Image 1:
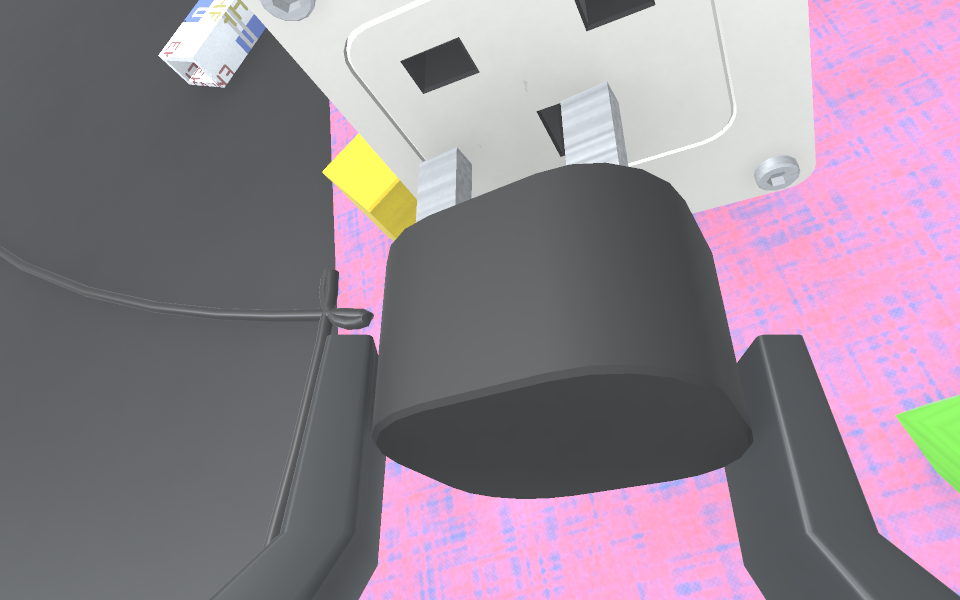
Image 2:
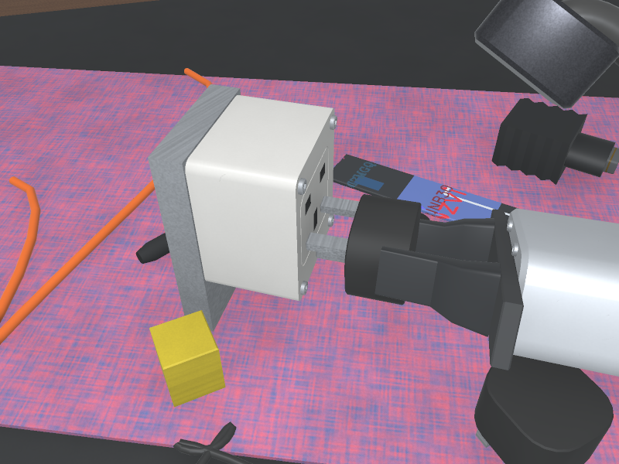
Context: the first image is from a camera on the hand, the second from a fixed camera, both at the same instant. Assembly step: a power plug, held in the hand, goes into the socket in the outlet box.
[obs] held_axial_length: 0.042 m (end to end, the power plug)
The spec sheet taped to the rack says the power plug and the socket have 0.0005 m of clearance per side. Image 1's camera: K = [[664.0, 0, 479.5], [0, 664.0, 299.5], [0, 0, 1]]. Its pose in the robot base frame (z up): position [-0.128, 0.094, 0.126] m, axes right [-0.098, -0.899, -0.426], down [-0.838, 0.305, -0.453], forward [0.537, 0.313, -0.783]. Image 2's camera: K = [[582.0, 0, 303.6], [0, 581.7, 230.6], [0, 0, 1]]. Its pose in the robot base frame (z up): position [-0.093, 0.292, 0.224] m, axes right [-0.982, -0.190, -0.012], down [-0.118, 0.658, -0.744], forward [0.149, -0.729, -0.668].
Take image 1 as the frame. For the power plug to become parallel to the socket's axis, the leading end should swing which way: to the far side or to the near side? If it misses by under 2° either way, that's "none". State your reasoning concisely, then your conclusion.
If it were straight, the power plug would be seen about 49° from end-on
It's seen about 48° from end-on
Its rear end leans 49 - 48 = 1° to the near side, so its leading end points to the far side
Answer: none
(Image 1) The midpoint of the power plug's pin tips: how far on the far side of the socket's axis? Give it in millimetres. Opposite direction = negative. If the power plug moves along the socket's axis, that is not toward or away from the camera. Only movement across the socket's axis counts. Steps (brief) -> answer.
Image 1: leading end at x=544, y=172, socket at x=550, y=90
Image 2: leading end at x=316, y=237, socket at x=315, y=205
Let g be the gap along the axis, d the offset away from image 1's camera, and s the offset to the right in image 1
s ≈ -1.7 mm
In image 1 it looks 11.3 mm out along the axis: 0.68 g + 0.74 d + 0.01 s = 11.3
In image 2 it looks 2.6 mm out along the axis: 0.98 g + 0.08 d + 0.19 s = 2.6
Solving: g = 1.9 mm, d = 13.6 mm
Answer: 13.6
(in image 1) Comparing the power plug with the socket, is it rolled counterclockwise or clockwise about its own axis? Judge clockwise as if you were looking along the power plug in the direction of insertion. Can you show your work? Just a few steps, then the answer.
Across its leading end, its midline runs from x=462, y=205 to x=638, y=136
Matched to the socket, that would run from x=458, y=199 to x=641, y=143
So it's rolled about 6° counterclockwise
Answer: counterclockwise
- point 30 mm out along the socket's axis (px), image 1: x=567, y=288
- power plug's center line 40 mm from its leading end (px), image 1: x=562, y=436
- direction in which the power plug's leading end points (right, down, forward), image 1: [0.00, -0.85, 0.52]
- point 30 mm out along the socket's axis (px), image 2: x=385, y=218
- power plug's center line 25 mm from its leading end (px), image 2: x=373, y=247
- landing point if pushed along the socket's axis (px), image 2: x=311, y=236
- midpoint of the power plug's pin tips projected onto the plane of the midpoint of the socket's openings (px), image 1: x=544, y=163
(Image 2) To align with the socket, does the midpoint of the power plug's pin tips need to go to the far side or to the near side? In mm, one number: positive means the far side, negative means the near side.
-4.3
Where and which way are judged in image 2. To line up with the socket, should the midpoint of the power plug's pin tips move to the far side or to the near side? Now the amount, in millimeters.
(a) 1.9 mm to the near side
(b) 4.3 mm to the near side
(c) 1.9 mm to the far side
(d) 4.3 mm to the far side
b
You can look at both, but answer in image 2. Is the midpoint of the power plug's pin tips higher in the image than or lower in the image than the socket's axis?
lower
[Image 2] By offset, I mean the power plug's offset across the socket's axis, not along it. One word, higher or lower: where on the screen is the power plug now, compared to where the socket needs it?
lower
